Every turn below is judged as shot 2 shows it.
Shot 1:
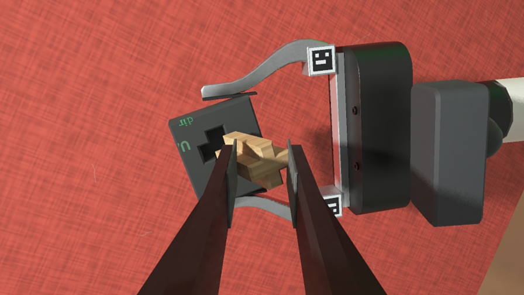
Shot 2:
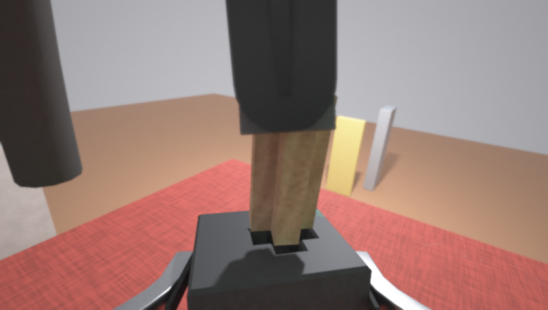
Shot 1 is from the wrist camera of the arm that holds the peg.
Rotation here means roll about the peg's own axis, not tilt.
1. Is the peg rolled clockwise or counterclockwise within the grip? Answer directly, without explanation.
Counterclockwise

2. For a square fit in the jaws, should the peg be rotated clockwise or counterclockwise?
Clockwise

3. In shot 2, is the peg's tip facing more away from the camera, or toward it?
Away
